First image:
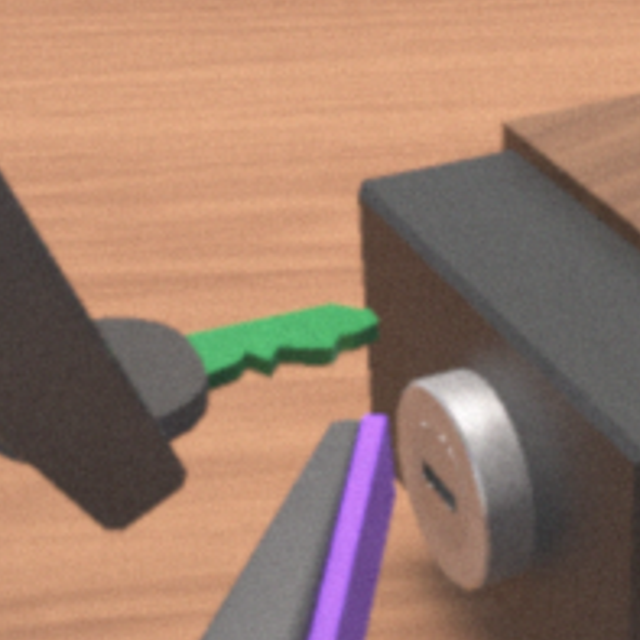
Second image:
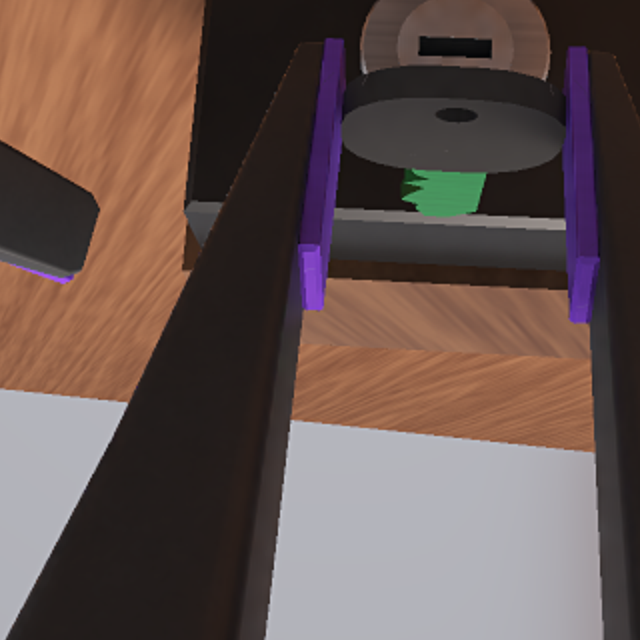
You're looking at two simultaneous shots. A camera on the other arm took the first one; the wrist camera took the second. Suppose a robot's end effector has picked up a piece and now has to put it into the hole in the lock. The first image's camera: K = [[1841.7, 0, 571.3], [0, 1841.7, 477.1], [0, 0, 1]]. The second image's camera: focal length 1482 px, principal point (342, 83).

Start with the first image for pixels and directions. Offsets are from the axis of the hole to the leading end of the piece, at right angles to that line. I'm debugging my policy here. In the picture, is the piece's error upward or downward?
Upward
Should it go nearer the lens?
No
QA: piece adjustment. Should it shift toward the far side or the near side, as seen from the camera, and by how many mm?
Far side, 14.4 mm
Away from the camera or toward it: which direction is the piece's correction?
Away from the camera.
